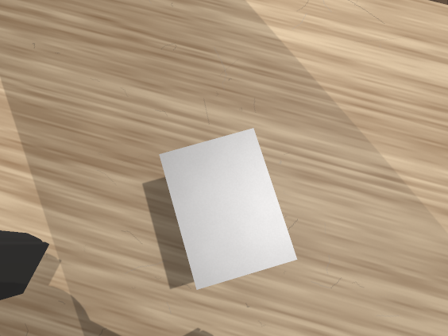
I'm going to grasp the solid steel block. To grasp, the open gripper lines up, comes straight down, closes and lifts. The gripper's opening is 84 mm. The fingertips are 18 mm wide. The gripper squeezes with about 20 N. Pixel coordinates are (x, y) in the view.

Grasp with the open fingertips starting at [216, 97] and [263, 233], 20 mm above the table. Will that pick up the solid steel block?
No
